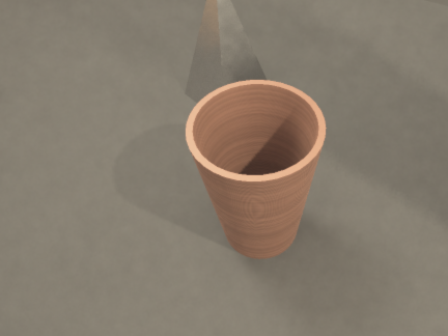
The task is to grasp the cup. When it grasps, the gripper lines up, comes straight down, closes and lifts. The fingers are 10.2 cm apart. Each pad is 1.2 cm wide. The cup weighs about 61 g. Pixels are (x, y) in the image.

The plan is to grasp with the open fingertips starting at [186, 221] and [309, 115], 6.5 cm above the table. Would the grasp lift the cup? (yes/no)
yes
